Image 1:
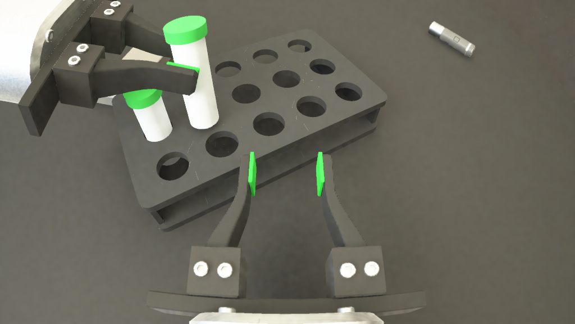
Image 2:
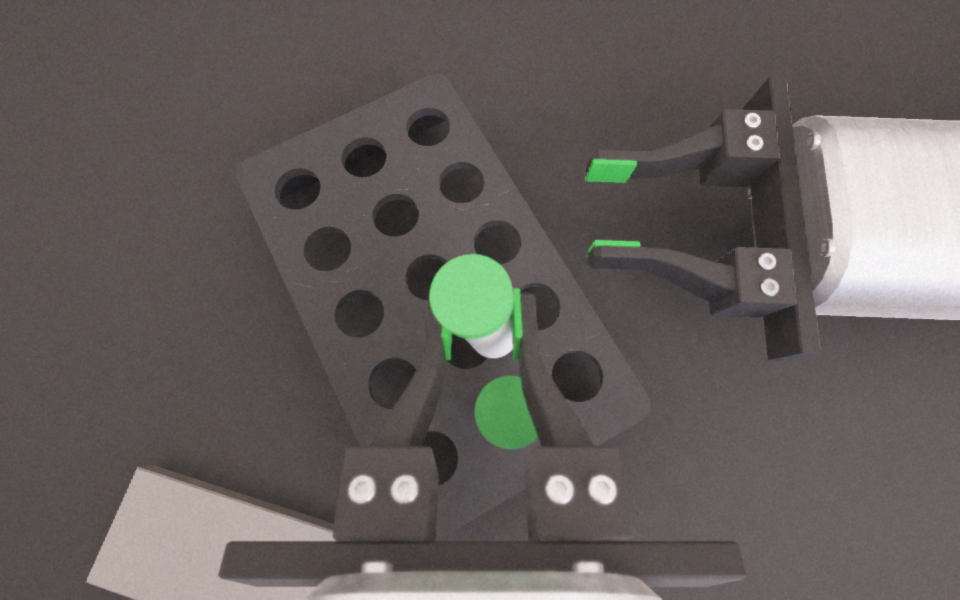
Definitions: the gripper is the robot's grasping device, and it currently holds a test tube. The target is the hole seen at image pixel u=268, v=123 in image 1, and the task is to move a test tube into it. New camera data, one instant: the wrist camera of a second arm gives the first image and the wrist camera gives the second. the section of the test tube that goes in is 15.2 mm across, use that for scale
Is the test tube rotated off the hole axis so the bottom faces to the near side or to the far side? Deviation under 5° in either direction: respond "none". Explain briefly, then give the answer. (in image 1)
Bottom at (204, 120)
50 mm back along its center line: (185, 31)
If it were straight, that would be at (186, 37)
The difference has a component of 7.0 px to the far side
At about 1.22 px/mm, that's 7.0 / 1.22 = 5.7 mm
Its rear end leans asin(5.7 / 50) = 7° that way, so its bottom points to the near side
So: Near side
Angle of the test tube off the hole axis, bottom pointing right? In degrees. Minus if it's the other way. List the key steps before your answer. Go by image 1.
Bottom at (204, 120)
50 mm back along its center line: (185, 31)
If it were straight, that would be at (186, 37)
The difference has a component of 1.6 px left
At about 2.4 px/mm, that's 1.6 / 2.4 = 0.7 mm
Its rear end leans asin(0.7 / 50) = 1° that way, so its bottom points right
So: 1
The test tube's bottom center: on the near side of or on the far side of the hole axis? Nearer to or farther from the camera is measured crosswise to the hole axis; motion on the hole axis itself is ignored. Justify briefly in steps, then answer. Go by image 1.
Image 1: bottom at (204, 120), hole at (268, 123)
Image 2: bottom at (493, 335), hole at (497, 242)
Let g be the gap along the axis, d the offset away from image 1's camera, and s the offset to the right in image 1
s ≈ -32.4 mm
In image 1 it looks 2.4 mm out along the axis: 0.67 g + 0.73 d + 0.12 s = 2.4
In image 2 it looks 0.7 mm across the axis (right is positive): -0.97 d - 0.22 s = 0.7
Solving: g = 2.2 mm, d = 6.6 mm
So: Far side
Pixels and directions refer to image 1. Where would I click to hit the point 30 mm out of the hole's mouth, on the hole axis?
(268, 77)
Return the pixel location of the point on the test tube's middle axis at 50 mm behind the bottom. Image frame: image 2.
(472, 297)
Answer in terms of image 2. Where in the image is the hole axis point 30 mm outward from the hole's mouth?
(499, 202)
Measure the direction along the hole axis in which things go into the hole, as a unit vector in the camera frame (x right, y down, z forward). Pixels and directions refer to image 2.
[0.01, 0.27, 0.96]
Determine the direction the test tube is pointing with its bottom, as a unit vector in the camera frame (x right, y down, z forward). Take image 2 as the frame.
[0.12, 0.24, 0.96]
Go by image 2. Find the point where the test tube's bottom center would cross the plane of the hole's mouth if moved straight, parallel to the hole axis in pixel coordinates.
(493, 336)
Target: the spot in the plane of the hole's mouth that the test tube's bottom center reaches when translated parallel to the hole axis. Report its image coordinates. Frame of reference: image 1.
(205, 122)
